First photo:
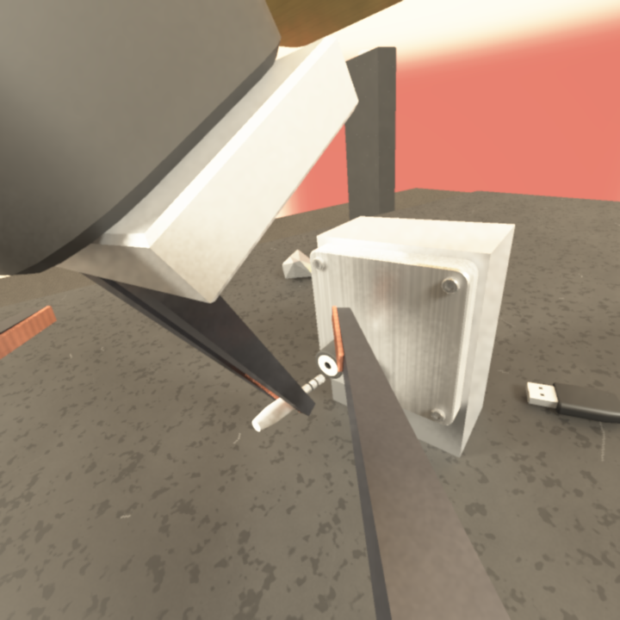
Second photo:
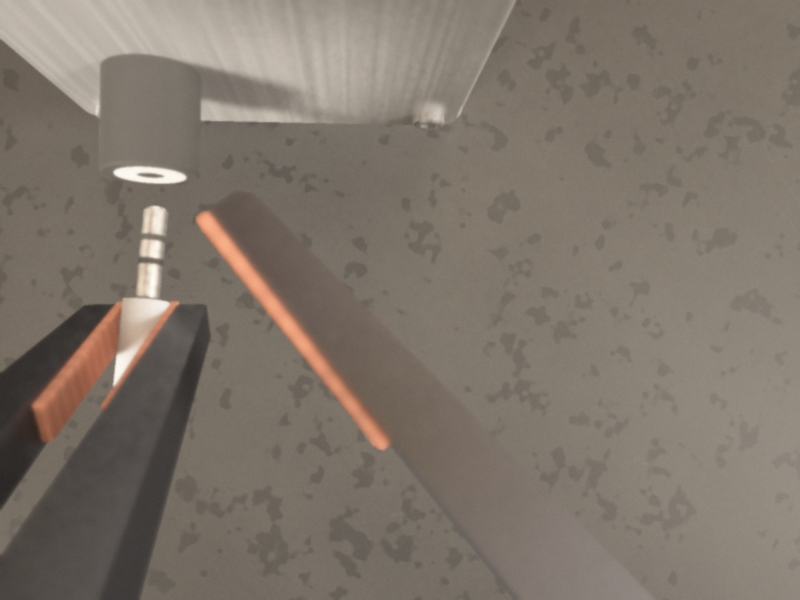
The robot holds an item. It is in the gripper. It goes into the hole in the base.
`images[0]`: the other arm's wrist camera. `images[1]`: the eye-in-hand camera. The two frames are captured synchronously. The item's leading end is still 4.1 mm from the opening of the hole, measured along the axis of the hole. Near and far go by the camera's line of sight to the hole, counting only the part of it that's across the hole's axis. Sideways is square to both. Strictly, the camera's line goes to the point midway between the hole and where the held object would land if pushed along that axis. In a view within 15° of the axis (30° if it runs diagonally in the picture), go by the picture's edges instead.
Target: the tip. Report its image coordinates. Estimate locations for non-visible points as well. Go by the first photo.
(322, 377)

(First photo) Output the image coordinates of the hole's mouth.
(327, 365)

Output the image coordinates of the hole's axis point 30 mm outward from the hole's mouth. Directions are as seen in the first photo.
(279, 409)

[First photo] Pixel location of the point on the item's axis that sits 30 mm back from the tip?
(268, 417)

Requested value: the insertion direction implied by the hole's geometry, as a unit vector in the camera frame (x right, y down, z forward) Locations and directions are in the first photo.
[0.62, -0.42, 0.66]

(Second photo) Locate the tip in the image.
(156, 208)

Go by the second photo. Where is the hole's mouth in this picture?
(150, 175)

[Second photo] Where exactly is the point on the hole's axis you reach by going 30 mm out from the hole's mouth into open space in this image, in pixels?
(147, 383)

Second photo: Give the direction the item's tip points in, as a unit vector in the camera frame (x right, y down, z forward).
[0.07, -0.99, 0.11]

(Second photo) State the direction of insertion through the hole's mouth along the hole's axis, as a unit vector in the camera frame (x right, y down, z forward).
[0.00, -1.00, 0.04]

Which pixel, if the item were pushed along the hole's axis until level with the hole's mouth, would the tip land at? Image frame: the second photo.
(156, 180)

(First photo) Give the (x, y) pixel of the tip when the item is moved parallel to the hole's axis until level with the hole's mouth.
(328, 372)

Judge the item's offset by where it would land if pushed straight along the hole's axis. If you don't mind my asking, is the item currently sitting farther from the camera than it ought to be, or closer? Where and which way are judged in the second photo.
farther

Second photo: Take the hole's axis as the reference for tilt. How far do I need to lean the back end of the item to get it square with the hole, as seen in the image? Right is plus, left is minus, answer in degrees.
5°

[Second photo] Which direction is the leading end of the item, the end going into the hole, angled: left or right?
right

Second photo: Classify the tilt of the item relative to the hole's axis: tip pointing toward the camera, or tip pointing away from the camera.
away

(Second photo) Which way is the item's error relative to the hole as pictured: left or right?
Right

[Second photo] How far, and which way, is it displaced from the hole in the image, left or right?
0.9 mm right
